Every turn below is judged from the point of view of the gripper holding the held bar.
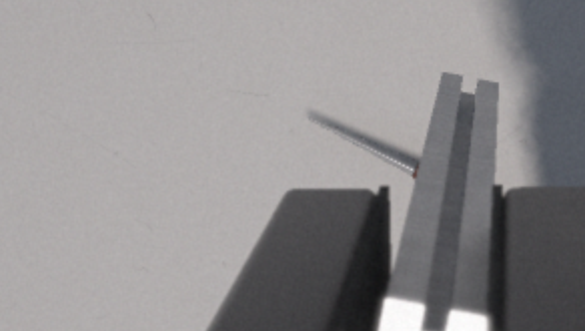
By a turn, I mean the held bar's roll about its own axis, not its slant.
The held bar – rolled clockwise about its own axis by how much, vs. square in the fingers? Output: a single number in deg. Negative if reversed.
+12
